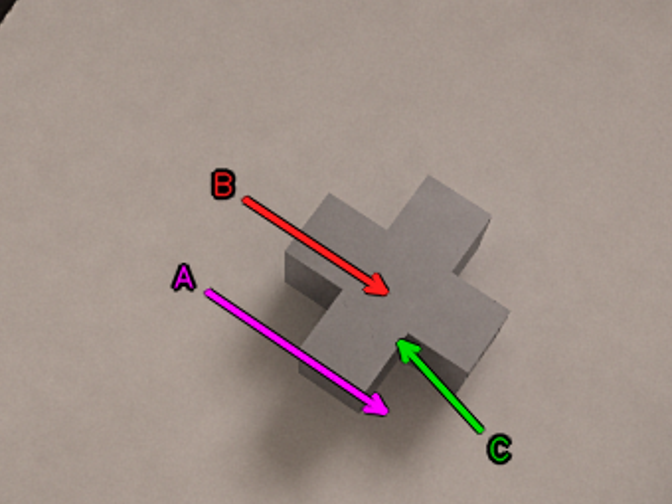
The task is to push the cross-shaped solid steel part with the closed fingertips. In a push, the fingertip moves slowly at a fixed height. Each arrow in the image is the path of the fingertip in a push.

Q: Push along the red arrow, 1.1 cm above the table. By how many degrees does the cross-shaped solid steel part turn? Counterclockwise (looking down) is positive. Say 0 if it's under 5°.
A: 0
